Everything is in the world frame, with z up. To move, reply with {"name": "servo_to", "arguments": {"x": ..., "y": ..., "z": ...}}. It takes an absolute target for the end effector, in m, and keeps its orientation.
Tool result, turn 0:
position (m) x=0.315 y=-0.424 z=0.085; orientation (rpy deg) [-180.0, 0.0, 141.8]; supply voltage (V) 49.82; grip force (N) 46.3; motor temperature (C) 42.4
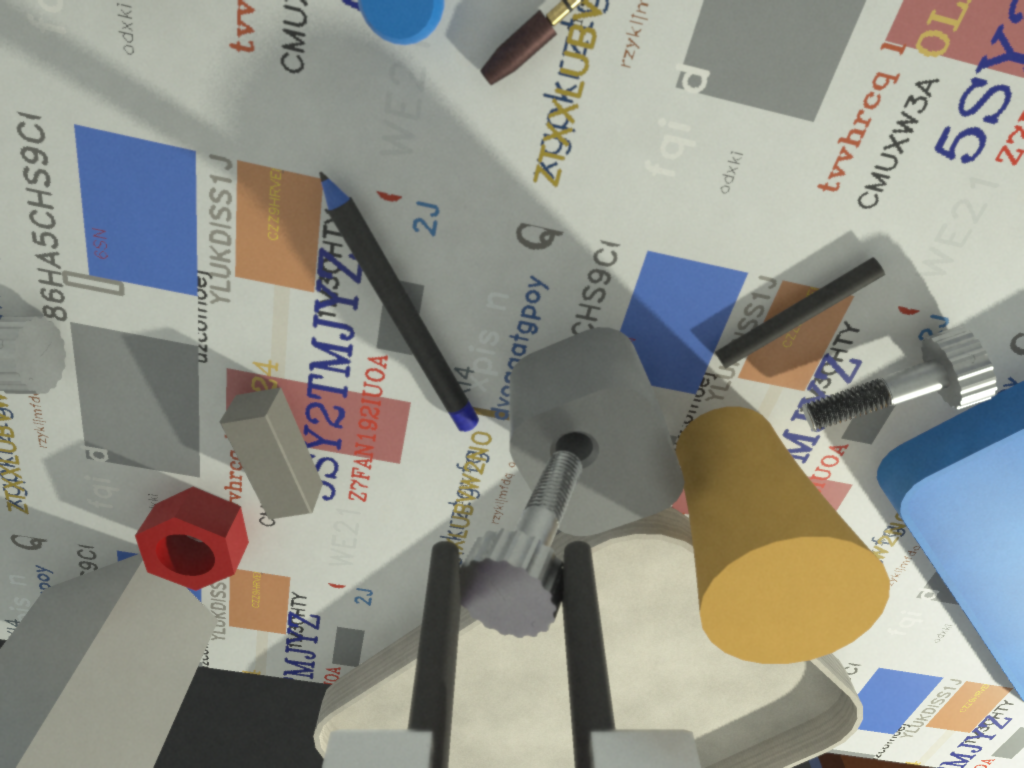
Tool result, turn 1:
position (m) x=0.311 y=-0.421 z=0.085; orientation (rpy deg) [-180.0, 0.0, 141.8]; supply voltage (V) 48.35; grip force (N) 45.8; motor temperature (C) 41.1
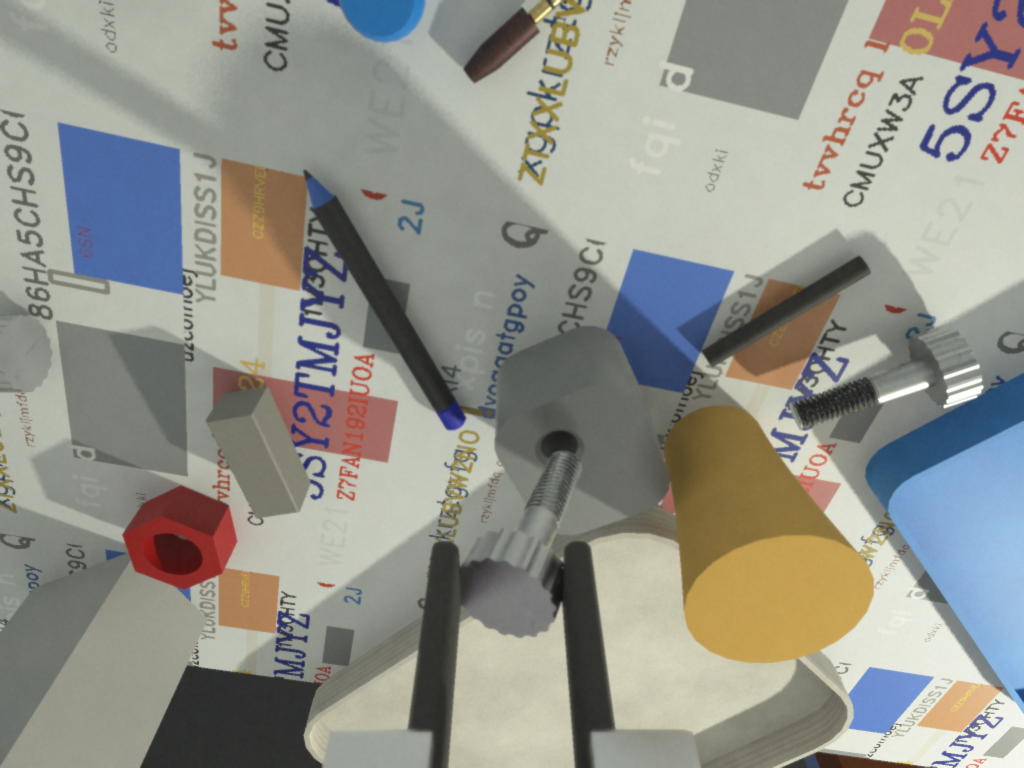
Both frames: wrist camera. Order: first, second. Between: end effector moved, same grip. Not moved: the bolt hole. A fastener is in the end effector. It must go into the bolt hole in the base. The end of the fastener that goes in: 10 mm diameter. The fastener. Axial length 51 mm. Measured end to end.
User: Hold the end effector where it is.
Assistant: {"name": "servo_to", "arguments": {"x": 0.311, "y": -0.421, "z": 0.085}}
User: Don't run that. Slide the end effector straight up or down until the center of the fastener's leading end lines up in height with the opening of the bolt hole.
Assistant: {"name": "servo_to", "arguments": {"x": 0.311, "y": -0.421, "z": 0.077}}
